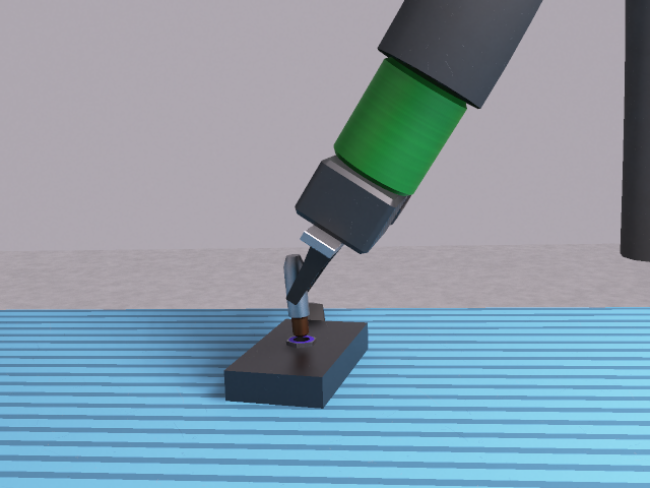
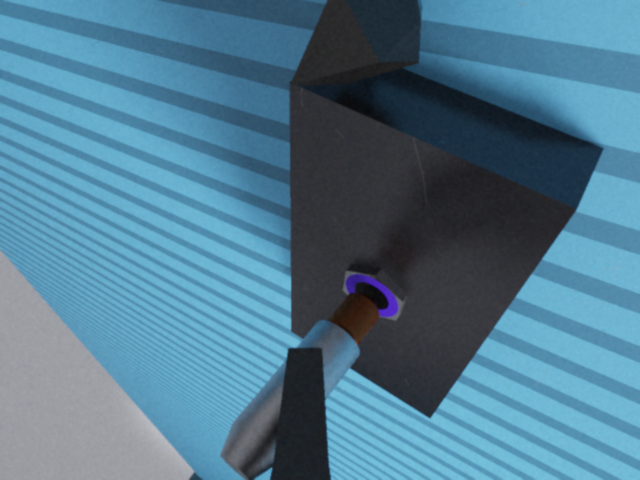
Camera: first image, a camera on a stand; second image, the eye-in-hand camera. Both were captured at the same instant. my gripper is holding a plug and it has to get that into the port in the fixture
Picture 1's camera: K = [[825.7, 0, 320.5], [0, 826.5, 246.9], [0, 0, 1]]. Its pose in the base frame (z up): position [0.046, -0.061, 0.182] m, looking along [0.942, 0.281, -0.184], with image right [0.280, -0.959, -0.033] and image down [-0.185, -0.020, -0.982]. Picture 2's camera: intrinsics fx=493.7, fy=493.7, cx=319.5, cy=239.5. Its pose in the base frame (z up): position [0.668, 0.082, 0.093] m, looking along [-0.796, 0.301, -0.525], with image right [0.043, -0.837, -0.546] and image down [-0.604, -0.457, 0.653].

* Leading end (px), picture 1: [301, 335]
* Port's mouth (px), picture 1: [301, 339]
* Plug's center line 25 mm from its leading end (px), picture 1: [297, 298]
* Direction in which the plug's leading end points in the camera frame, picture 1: [0.09, 0.98, 0.17]
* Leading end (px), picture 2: [366, 302]
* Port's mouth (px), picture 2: [371, 295]
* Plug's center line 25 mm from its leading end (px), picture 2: [312, 370]
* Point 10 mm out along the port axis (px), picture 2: [353, 322]
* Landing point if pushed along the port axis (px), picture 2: [371, 295]
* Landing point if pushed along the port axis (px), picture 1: [301, 339]

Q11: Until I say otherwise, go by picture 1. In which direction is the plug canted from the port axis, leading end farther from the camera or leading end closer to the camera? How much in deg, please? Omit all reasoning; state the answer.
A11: 1 degree closer

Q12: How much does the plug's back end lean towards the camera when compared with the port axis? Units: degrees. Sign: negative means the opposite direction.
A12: -1
